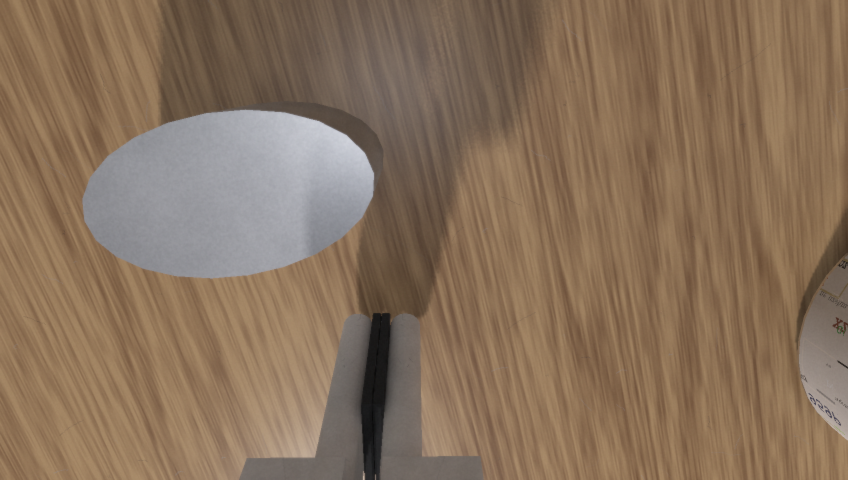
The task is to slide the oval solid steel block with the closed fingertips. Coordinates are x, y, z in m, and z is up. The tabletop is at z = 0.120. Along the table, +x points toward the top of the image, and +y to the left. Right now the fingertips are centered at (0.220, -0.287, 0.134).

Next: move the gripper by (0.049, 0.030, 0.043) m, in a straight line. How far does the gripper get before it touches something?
About 0.034 m

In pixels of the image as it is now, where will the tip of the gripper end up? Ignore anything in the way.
(218, 222)

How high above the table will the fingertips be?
0.057 m
